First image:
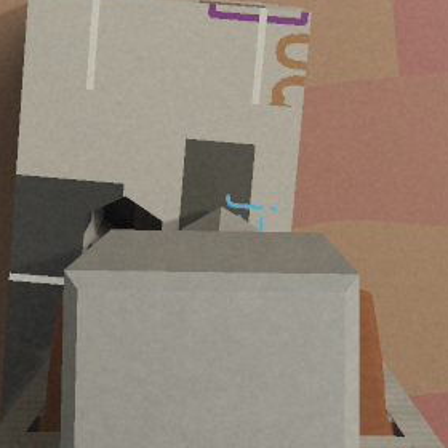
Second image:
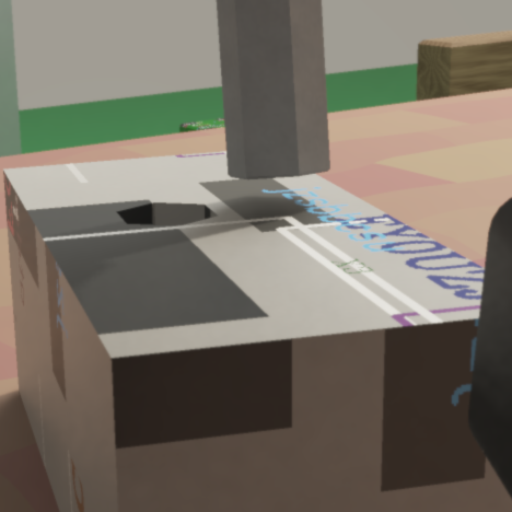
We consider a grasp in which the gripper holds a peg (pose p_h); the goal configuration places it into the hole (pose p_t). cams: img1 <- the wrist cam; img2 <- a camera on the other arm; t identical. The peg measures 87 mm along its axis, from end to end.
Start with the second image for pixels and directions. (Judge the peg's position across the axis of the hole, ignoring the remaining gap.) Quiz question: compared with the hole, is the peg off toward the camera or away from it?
Away from it
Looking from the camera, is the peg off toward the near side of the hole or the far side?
Far side
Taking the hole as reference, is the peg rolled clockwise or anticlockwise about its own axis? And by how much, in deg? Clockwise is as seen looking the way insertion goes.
4 deg anticlockwise
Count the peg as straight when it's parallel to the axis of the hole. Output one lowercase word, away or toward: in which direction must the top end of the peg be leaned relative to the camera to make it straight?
toward
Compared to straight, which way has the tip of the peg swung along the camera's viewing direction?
Toward the camera
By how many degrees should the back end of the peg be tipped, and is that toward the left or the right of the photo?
3°, toward the right.
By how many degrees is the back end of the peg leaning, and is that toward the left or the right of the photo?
3°, toward the left.
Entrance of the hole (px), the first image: [122, 239]
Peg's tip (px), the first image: [220, 251]
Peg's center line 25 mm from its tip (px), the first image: [219, 276]
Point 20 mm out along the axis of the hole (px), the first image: [105, 279]
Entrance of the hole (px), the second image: [166, 213]
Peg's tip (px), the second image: [278, 174]
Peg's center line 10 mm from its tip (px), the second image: [273, 94]
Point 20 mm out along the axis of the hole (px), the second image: [161, 51]
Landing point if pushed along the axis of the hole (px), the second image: [278, 202]
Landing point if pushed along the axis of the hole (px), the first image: [221, 244]
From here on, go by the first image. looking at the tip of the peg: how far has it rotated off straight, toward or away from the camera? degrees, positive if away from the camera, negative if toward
+8°
